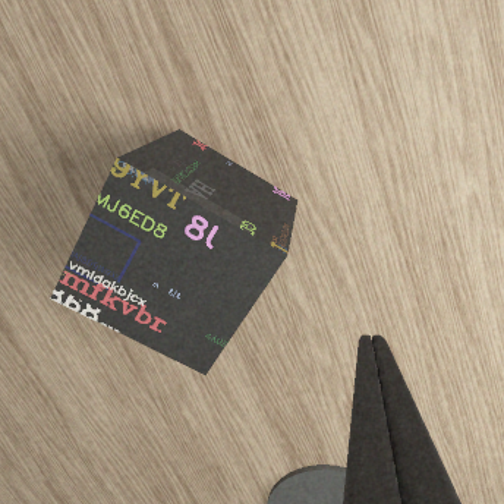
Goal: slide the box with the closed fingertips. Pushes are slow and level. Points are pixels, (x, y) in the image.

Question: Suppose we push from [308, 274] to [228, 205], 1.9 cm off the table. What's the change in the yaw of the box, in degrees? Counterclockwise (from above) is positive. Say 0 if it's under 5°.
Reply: 29
